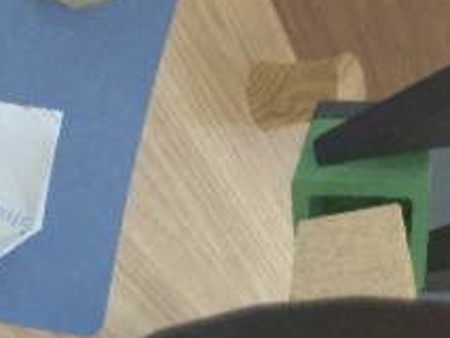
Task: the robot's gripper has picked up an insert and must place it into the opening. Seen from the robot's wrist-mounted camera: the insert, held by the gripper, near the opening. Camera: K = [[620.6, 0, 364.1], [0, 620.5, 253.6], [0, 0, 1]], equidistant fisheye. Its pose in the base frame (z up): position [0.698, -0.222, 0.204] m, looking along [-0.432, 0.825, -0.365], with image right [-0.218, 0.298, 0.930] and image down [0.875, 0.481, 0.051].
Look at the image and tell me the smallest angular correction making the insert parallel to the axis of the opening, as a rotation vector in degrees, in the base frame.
[2, 5, 0]

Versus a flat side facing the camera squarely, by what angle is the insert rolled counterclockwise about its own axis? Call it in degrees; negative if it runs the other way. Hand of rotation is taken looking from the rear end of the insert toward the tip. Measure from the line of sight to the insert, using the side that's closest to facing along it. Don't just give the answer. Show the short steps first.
Across its tip, its midline runs from [309, 262] to [407, 245]
Square to the camera, that would run from [307, 255] to [408, 252]
So it's rolled about 10° counterclockwise
Answer: 10

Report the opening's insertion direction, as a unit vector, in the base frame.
[-0.89, 0.38, -0.26]

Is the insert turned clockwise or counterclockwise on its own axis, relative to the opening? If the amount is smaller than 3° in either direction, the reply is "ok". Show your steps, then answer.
Across its tip, its midline runs from [309, 262] to [407, 245]
Matched to the opening, that would run from [307, 254] to [408, 253]
So it's rolled about 11° counterclockwise
Answer: counterclockwise

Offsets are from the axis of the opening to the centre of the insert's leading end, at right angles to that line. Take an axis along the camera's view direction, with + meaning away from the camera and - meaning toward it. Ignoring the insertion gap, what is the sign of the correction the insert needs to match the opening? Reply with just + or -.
+

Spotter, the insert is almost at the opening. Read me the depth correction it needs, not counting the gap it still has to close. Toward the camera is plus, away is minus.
-2.2 mm
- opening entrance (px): [360, 239]
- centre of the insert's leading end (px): [358, 253]
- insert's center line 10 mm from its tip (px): [358, 278]
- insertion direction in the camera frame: [0.06, -0.61, 0.79]
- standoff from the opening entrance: 9.5 mm
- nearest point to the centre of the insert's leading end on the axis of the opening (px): [357, 260]
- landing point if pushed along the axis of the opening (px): [360, 232]
